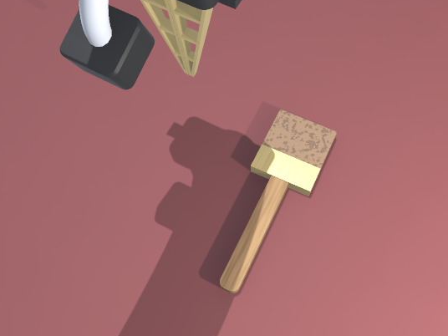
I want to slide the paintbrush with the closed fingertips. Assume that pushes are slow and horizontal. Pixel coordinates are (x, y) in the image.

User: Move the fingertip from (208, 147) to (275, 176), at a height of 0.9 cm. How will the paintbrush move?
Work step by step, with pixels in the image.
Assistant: In the image, it goes mostly right.
The center of mass is at (280, 178).
The push's line passes through the center of mass.
Pushing right, through the center of mass, slides it with almost no turn.
Answer: It slides along with almost no turn.
